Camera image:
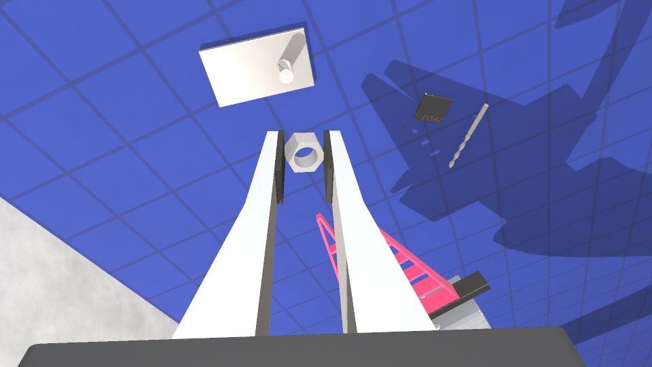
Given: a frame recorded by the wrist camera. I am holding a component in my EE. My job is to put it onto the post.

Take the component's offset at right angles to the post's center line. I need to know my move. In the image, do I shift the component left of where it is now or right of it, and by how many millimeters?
Right of it, 1.0 mm
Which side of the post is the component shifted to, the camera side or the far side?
The camera side, 2.0 mm.
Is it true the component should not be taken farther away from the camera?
No
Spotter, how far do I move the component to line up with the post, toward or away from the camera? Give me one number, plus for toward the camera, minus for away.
-2.0 mm
